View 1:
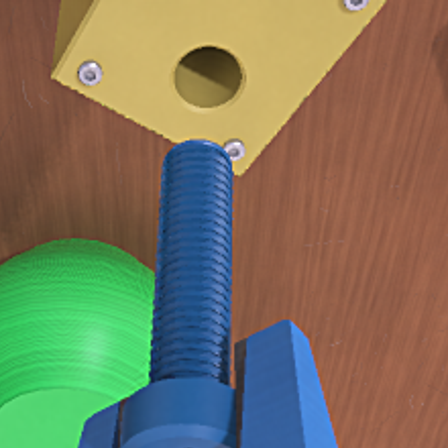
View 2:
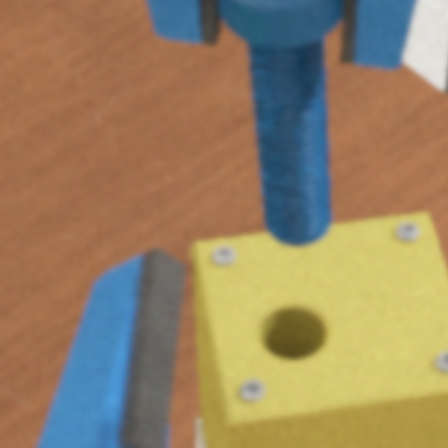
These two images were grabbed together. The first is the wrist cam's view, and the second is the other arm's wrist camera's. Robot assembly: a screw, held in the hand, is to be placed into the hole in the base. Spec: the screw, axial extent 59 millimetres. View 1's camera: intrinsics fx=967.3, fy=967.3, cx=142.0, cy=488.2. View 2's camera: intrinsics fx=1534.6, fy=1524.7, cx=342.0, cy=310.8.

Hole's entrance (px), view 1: [207, 80]
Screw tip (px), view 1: [197, 165]
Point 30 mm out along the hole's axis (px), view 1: [209, 189]
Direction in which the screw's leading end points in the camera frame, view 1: [0.05, -0.87, 0.49]
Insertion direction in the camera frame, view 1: [0.03, -0.84, 0.55]
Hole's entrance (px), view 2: [292, 330]
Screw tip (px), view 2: [298, 222]
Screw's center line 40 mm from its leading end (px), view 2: [286, 54]
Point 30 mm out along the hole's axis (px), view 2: [296, 224]
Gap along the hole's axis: 27.1 mm
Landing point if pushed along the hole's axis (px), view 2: [294, 317]
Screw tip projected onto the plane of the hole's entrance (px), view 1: [197, 68]
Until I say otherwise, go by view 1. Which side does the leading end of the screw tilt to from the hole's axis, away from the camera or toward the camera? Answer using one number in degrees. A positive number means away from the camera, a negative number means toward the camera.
-4
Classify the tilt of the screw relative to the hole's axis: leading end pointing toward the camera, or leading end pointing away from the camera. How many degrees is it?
Toward, 4°
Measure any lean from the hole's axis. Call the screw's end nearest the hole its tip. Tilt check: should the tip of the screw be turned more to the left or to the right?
left
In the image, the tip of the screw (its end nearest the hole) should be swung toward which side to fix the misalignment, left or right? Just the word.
left
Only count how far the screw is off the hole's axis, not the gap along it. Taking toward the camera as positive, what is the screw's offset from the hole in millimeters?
2.5 mm
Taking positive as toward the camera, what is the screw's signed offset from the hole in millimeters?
+2.5 mm
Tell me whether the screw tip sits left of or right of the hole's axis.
Left
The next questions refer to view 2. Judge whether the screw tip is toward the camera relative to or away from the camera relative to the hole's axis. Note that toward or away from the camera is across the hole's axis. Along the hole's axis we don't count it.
Away
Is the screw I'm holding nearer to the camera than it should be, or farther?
It's farther than it should be.
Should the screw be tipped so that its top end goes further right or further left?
right
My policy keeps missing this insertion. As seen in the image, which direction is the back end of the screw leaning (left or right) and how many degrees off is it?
Left, 4 degrees
